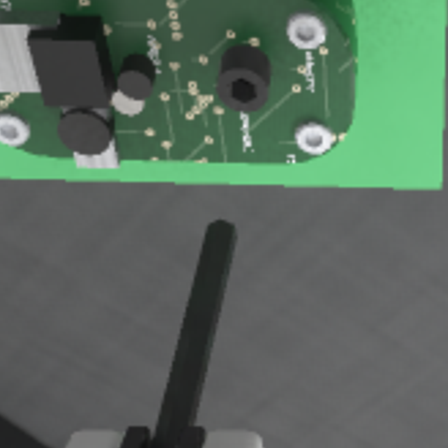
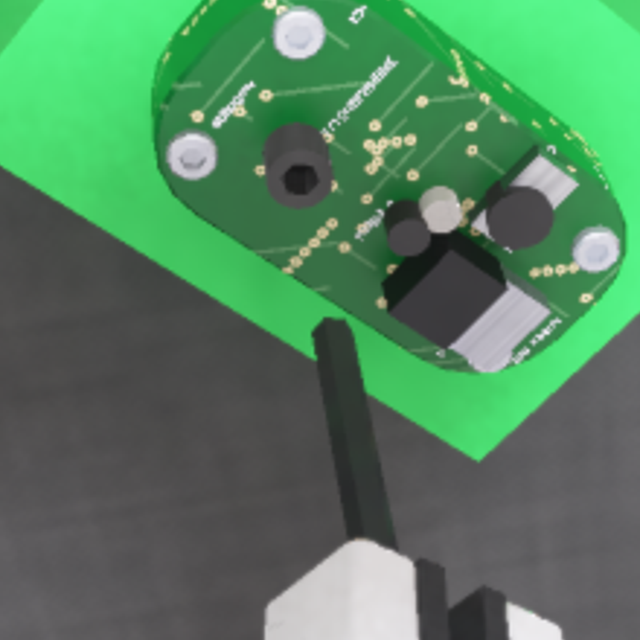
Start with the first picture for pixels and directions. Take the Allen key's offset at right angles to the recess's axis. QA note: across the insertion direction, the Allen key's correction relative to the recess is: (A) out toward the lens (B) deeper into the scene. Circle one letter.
A

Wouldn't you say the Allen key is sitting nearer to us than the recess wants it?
No

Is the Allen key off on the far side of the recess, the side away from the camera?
Yes

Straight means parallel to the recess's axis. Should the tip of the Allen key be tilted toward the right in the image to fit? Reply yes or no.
no
